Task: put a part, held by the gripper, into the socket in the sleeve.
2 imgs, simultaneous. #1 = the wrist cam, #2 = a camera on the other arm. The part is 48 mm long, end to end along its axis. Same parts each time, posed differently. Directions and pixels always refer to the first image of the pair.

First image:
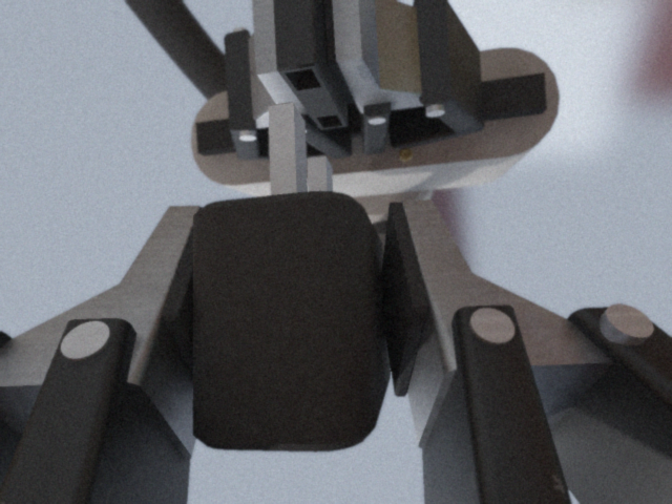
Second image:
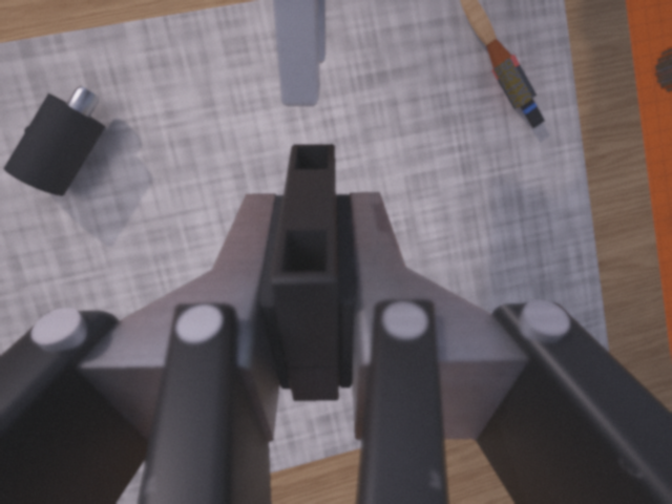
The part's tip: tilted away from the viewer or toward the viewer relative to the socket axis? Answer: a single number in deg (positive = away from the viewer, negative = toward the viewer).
5.4
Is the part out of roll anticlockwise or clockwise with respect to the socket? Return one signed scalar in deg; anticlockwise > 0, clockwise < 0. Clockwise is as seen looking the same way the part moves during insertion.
-1.3
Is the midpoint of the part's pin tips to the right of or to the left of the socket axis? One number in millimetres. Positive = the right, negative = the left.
-3
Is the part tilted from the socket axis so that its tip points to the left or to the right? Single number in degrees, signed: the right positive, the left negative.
0.8
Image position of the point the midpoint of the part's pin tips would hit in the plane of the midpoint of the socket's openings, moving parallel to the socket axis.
[302, 77]
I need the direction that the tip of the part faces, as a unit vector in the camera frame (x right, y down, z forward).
[-0.05, -0.99, 0.13]

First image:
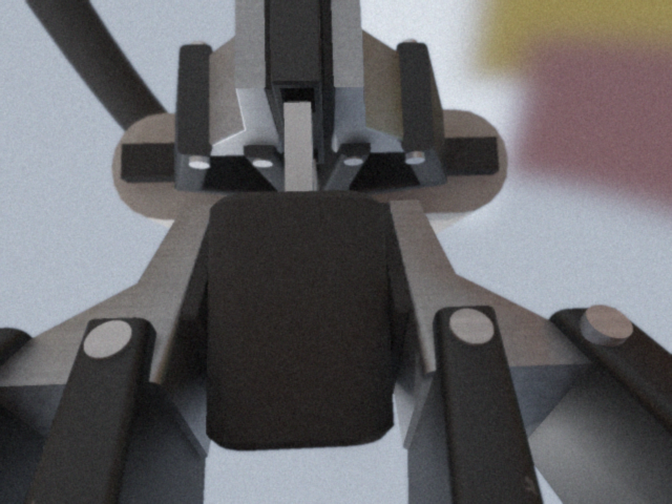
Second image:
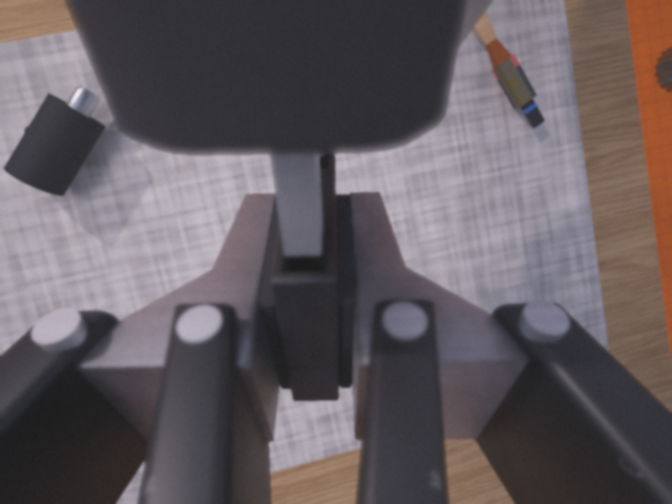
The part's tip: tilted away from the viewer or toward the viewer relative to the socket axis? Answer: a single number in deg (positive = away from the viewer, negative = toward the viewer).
0.0
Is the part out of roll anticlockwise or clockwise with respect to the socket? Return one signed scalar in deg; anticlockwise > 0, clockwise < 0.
0.0
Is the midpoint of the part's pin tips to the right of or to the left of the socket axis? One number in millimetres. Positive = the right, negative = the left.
0
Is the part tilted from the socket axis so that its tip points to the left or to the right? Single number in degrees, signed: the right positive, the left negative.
0.0
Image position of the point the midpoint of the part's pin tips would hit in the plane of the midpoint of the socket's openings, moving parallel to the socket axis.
[303, 132]
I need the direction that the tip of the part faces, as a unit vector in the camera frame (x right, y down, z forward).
[-0.03, -0.99, 0.15]

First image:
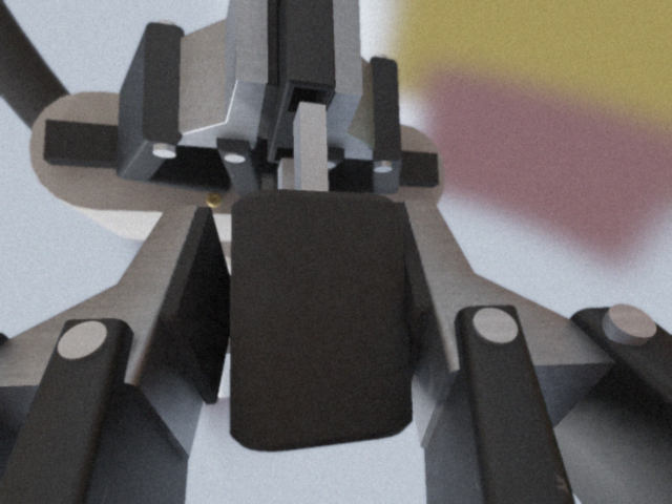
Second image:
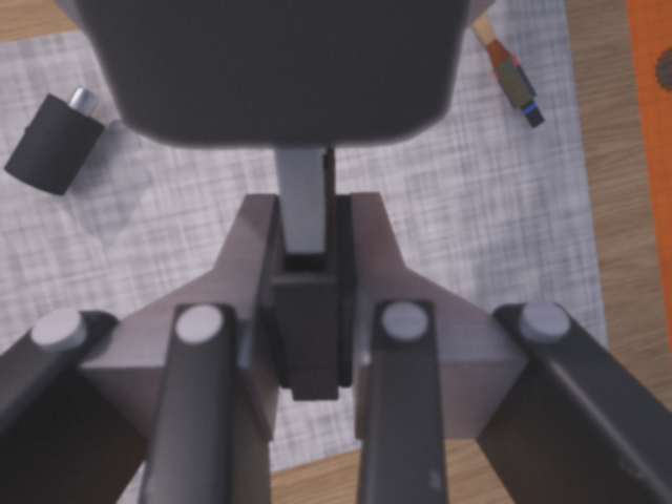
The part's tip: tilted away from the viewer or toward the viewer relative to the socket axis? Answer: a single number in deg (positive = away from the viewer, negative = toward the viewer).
0.2
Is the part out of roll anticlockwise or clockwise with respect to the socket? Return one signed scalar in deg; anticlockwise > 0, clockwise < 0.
0.0
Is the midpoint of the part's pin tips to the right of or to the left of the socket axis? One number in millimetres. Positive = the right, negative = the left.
0
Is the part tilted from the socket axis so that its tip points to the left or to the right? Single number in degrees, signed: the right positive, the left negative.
0.0
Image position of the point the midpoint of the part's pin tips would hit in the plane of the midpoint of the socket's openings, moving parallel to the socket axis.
[297, 132]
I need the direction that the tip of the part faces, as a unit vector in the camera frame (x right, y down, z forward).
[-0.03, -0.99, 0.15]

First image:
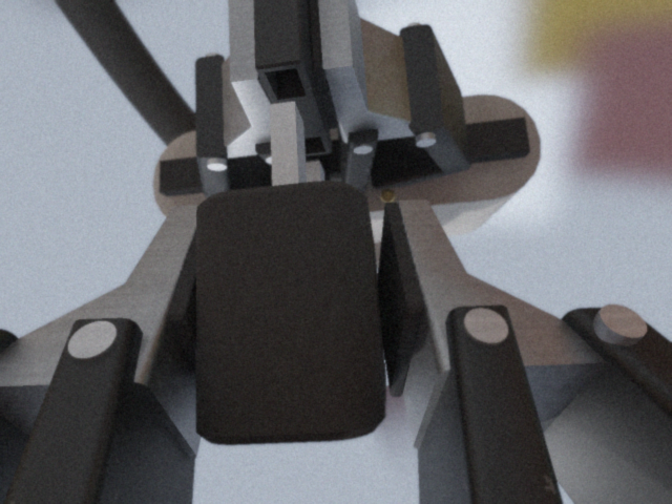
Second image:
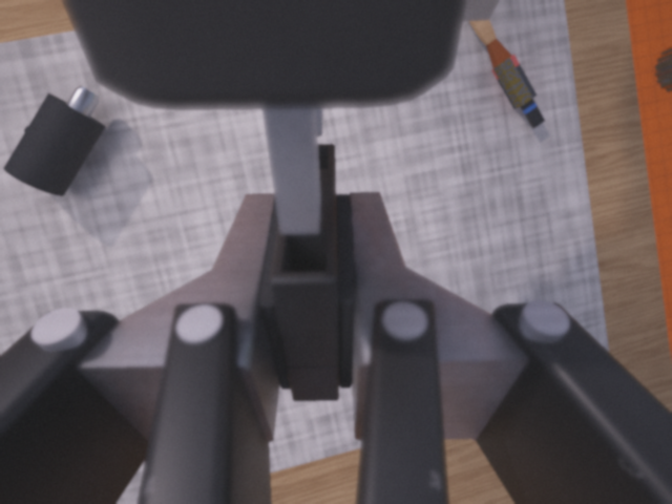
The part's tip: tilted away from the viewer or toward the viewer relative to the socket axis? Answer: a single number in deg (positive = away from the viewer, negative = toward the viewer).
-0.2
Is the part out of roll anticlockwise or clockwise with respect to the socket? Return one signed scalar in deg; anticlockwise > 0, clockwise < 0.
0.0
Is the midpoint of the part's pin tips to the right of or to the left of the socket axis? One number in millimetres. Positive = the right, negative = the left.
0
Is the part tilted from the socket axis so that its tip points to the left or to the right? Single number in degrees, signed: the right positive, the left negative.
0.0
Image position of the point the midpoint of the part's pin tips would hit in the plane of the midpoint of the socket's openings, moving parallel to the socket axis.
[300, 119]
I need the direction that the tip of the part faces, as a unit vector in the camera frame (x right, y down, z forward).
[-0.07, -0.98, 0.19]
